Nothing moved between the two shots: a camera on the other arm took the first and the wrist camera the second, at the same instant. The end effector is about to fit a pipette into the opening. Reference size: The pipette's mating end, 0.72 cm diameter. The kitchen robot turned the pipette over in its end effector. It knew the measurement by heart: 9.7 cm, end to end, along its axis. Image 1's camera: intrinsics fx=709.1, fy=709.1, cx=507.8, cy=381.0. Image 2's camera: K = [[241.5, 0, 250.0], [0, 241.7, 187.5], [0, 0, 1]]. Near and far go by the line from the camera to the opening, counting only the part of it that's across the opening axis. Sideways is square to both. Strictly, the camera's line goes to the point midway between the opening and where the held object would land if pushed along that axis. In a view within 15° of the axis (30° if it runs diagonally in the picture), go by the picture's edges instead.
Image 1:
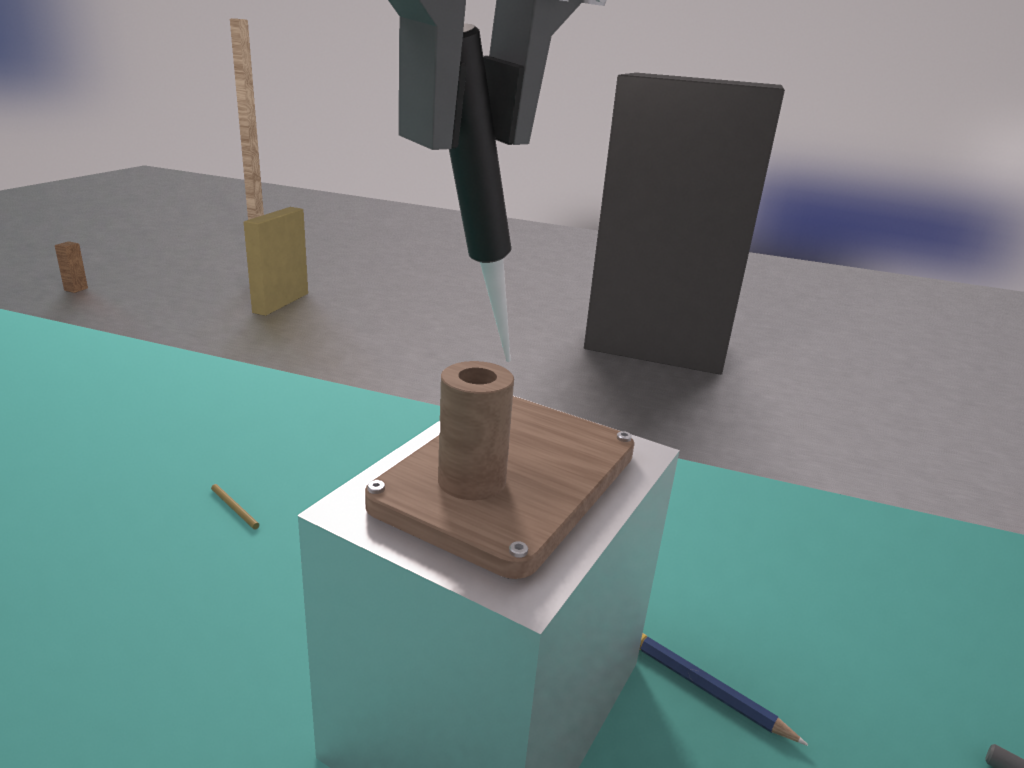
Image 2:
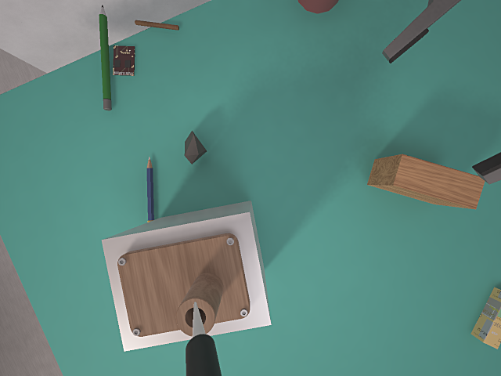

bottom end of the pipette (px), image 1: [508, 360]
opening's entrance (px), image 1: [477, 375]
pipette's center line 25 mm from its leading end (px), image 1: [497, 293]
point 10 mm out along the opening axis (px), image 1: [479, 348]
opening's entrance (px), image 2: [195, 317]
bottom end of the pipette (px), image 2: [195, 303]
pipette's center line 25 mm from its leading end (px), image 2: [198, 328]
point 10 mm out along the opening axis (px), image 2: [191, 327]
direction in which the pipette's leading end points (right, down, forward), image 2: [-0.28, -0.03, 0.96]
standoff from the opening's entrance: 12 mm
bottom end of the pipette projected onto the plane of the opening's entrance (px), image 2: [199, 293]
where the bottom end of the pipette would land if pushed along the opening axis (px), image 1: [505, 393]
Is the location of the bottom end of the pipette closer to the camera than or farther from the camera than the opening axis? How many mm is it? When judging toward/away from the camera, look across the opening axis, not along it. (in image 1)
12 mm closer
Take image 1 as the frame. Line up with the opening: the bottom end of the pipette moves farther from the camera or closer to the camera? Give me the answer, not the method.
farther
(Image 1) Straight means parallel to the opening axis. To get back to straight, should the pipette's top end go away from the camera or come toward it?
Away
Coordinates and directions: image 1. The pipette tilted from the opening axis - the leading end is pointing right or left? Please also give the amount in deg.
11 degrees right
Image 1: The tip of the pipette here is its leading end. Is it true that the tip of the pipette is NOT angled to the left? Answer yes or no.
yes
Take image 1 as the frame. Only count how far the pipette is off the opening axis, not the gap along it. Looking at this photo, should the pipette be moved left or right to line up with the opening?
It should be moved left.
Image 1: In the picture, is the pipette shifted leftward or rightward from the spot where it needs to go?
It's shifted rightward.
